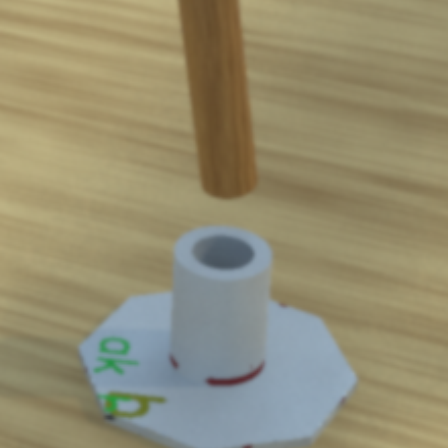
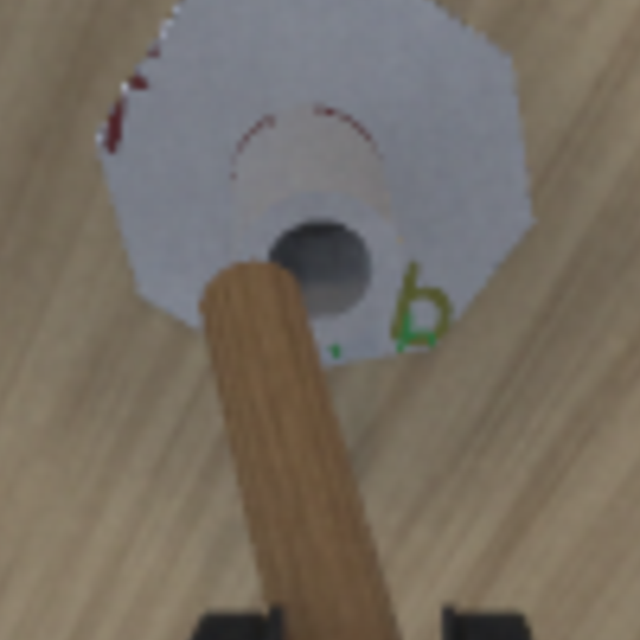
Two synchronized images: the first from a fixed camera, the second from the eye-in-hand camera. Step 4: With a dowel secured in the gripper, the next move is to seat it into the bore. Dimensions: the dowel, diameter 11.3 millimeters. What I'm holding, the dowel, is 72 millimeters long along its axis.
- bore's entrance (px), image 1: (223, 252)
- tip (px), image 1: (229, 181)
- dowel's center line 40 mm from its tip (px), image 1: (210, 17)
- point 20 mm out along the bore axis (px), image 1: (228, 166)
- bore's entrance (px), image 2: (319, 270)
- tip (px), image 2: (251, 304)
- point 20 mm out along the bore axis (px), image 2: (330, 354)
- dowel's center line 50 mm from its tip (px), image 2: (335, 632)
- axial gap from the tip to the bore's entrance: 11.6 mm
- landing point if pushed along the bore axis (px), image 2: (248, 257)
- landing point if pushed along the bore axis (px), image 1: (226, 229)
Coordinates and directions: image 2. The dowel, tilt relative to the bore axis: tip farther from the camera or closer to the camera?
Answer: closer
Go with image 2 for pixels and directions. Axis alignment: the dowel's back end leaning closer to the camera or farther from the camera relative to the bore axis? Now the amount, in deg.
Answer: farther, 9°
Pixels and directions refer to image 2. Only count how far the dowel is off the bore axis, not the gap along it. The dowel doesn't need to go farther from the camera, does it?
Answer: Yes, it does.
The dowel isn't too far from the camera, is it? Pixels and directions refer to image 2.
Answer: No, it isn't.
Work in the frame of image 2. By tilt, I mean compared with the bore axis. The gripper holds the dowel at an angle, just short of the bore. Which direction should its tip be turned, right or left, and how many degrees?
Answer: Right, 6 degrees
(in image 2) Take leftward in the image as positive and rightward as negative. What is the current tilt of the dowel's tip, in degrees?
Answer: 6°
